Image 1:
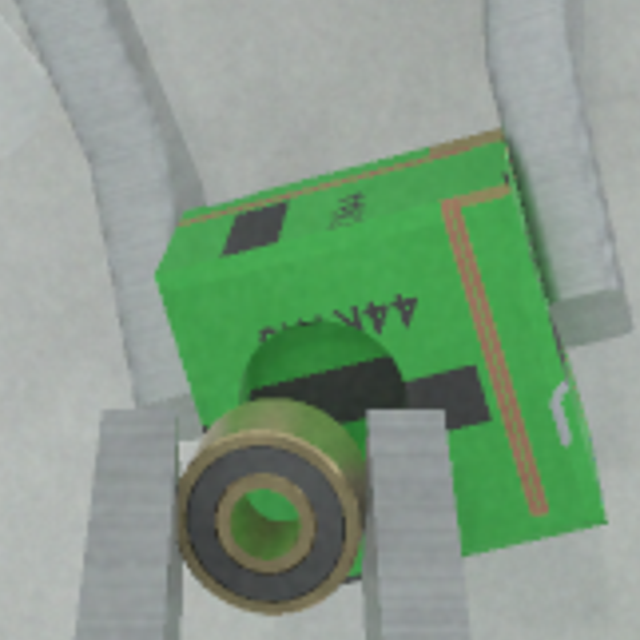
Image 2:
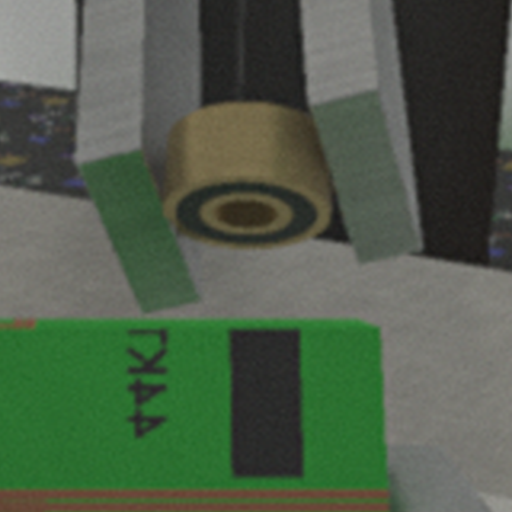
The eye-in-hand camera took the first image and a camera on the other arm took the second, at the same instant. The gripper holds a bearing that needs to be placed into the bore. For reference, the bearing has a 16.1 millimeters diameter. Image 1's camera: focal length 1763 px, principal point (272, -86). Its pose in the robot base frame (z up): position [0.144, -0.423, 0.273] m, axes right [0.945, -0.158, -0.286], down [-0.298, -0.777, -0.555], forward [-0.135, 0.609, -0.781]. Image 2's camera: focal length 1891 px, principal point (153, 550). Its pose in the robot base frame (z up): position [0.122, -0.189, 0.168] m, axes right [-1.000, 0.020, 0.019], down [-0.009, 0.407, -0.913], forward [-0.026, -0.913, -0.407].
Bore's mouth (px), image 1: (323, 401)
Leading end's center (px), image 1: (279, 487)
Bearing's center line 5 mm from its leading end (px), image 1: (270, 511)
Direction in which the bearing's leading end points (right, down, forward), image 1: [0.17, -0.08, 0.98]
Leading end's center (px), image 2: (246, 214)
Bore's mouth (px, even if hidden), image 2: (222, 390)
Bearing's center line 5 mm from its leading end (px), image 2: (248, 166)
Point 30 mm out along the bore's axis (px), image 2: (218, 112)
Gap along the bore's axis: 18.3 mm
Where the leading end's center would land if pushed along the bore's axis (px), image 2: (249, 387)
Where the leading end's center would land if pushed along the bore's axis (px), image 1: (297, 401)
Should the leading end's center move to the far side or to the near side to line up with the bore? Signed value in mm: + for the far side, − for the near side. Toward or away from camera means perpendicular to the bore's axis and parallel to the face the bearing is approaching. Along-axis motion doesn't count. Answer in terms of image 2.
0.5
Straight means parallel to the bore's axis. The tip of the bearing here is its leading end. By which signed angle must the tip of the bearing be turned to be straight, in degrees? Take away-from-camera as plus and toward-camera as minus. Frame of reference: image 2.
-4°
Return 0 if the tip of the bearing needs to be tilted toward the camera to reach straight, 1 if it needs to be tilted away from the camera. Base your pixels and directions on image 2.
0
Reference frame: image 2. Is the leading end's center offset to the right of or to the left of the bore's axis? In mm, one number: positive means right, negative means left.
2.5
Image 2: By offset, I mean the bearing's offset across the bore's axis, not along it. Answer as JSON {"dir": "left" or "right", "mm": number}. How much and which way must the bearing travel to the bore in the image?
{"dir": "left", "mm": 2.5}
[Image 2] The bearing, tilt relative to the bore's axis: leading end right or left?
Left
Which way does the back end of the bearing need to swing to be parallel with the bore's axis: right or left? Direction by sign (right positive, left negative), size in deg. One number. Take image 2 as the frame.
-3
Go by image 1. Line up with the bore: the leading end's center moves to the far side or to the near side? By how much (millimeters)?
Near side, 0.5 mm
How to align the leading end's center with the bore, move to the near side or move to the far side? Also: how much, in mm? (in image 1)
Near side, 0.5 mm
